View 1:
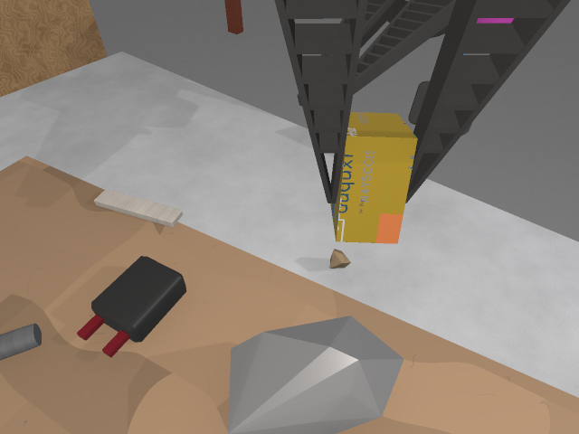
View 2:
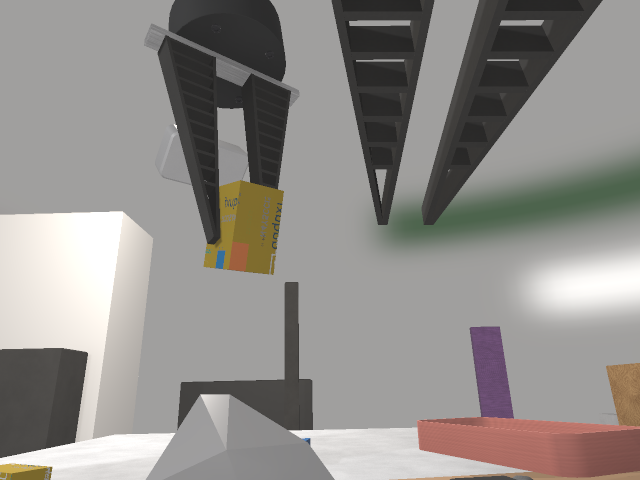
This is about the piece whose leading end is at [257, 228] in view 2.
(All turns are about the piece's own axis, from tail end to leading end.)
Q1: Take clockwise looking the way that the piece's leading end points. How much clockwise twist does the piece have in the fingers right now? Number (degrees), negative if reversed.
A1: 1.7
